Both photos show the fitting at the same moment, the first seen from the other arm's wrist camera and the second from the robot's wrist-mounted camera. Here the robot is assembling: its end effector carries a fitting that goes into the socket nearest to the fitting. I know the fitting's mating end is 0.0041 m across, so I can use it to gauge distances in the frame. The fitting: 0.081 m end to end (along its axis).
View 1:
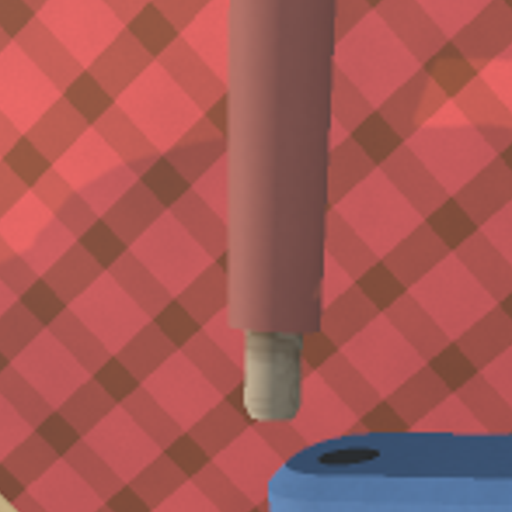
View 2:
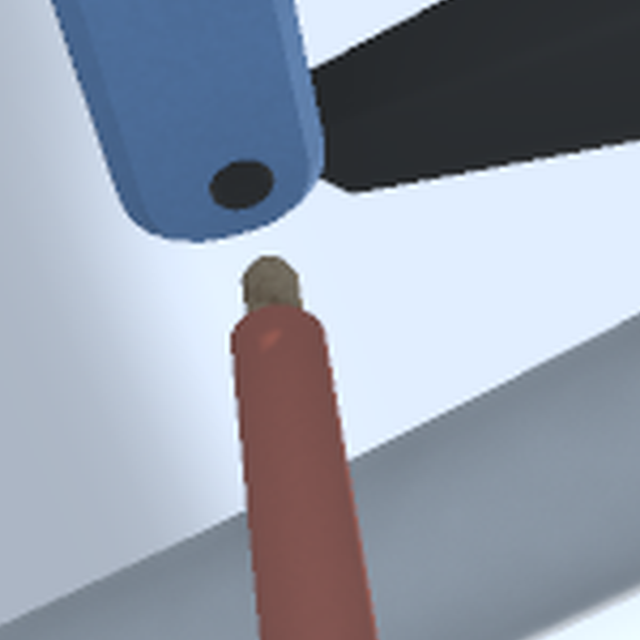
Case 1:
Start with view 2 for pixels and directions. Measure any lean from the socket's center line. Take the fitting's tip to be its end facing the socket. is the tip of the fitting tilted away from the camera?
yes
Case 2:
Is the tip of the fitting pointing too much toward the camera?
No
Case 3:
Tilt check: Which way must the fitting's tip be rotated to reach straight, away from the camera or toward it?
The tip must be rotated 6° toward the camera.
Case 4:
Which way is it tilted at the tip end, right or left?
right
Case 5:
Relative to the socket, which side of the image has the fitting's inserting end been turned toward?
Right
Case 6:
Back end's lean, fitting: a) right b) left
b
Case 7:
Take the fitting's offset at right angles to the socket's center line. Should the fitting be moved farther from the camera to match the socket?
No
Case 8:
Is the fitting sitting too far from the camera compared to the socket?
Yes
